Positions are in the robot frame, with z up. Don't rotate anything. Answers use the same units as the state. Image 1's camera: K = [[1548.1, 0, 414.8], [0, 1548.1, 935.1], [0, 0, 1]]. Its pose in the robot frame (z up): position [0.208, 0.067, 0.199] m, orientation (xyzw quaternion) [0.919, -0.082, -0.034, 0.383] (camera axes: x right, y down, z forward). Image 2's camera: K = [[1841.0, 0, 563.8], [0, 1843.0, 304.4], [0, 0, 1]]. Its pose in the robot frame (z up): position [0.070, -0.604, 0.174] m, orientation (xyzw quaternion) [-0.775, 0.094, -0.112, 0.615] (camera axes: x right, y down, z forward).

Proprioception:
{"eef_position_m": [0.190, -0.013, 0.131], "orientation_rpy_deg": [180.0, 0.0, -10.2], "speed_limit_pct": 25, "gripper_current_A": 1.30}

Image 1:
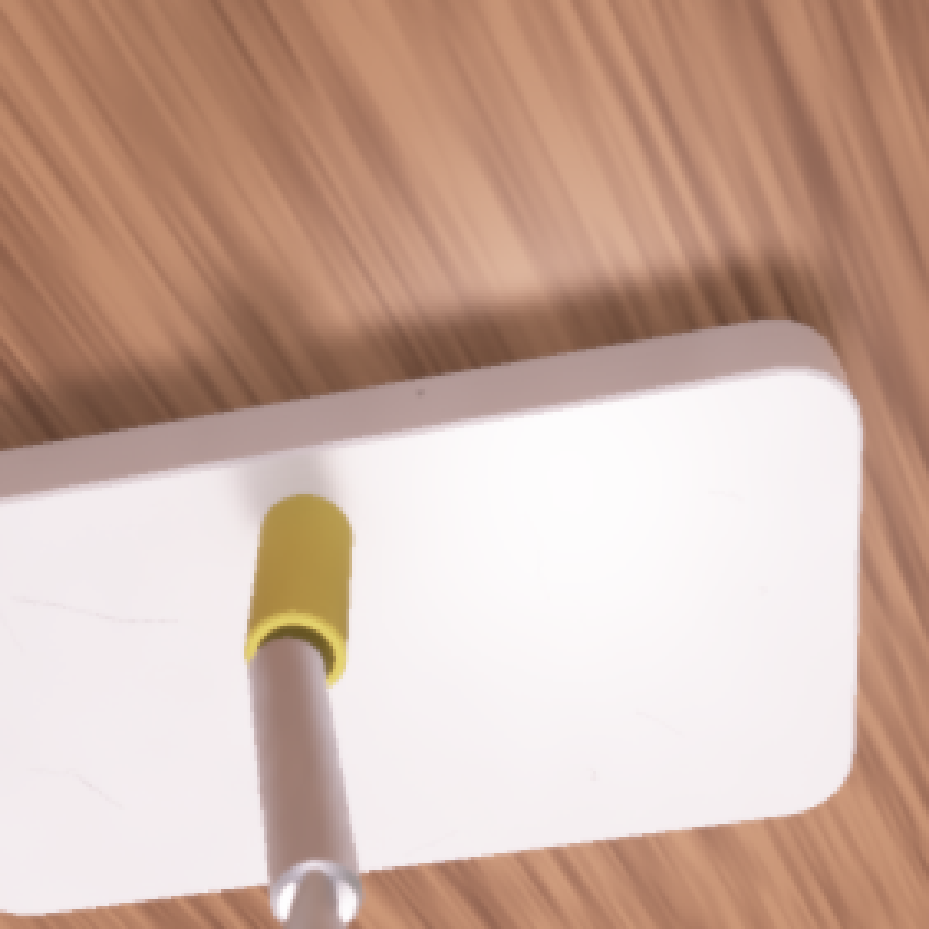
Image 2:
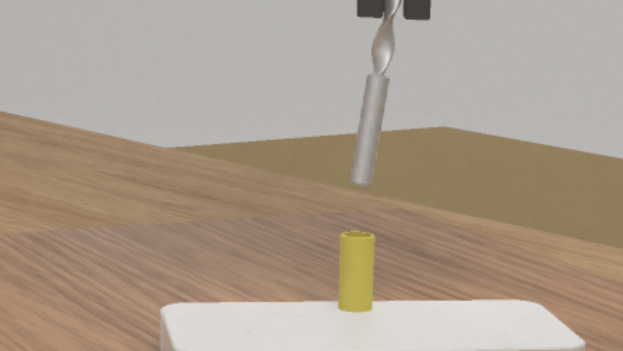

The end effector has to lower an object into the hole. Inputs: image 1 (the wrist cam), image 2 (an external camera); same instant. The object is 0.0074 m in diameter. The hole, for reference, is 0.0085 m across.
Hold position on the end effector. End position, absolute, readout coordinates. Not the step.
[0.190, -0.013, 0.131]
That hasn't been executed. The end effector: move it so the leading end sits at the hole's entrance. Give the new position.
[0.188, -0.022, 0.116]
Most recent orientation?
[180.0, 0.0, -10.2]
